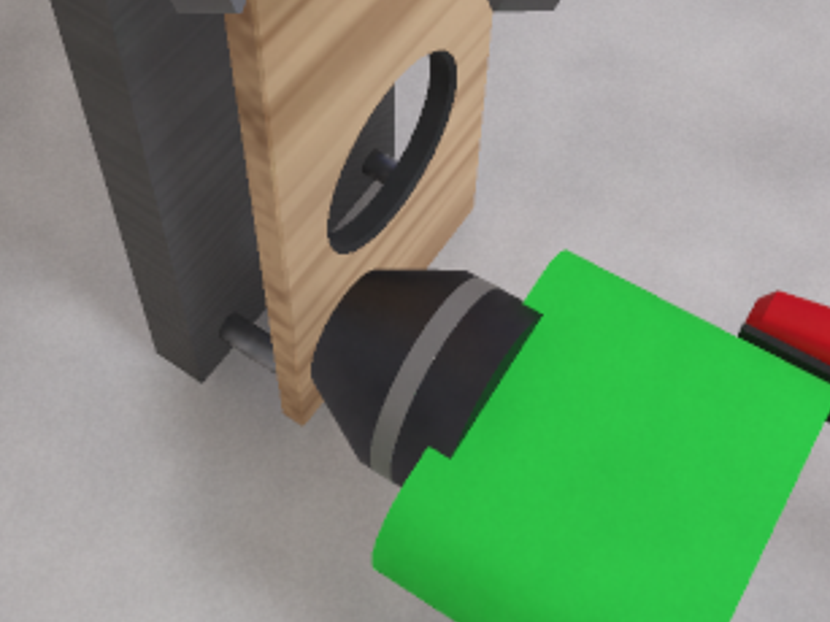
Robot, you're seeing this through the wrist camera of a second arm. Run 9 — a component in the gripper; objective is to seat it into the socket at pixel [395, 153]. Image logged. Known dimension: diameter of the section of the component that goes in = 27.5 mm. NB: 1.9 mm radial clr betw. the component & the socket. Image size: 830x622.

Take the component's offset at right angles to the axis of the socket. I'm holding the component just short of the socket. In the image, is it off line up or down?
down
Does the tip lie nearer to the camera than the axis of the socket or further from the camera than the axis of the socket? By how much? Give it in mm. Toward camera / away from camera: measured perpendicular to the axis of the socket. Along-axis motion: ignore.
12.1 mm nearer
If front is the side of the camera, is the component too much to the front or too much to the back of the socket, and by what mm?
Too much to the front, 12.1 mm.
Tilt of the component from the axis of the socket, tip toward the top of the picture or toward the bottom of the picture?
Down
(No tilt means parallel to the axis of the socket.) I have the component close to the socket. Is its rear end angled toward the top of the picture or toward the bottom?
Top
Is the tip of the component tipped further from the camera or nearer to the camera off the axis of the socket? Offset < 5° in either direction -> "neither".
neither
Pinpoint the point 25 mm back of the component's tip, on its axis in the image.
[515, 422]
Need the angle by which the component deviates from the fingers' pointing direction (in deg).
0.0
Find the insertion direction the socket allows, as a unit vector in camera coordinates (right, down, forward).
[-0.83, -0.45, 0.33]
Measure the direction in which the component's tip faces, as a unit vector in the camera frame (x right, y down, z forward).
[-0.84, -0.41, 0.35]
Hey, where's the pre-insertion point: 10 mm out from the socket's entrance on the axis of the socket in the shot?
[453, 185]
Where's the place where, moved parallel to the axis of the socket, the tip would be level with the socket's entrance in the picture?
[282, 286]
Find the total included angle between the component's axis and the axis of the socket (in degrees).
2.5
